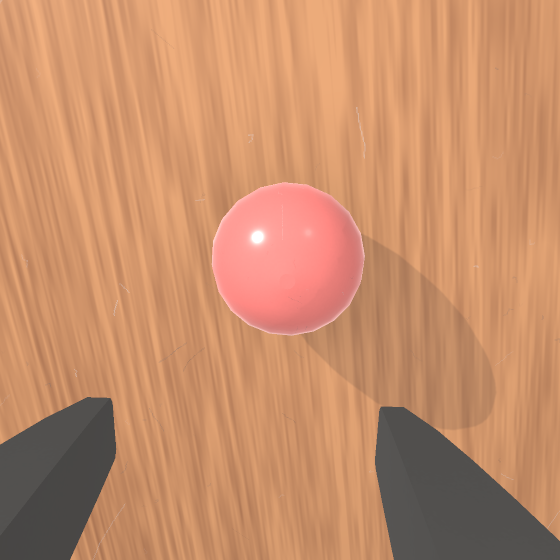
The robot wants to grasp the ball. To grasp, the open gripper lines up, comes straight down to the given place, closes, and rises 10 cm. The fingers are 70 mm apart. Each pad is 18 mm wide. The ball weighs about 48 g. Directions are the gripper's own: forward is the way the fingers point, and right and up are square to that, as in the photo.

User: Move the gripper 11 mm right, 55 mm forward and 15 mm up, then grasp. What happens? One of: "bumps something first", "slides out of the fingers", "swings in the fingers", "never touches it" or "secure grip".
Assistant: secure grip

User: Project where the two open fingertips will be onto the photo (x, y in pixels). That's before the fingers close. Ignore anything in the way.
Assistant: [192, 304] and [388, 310]
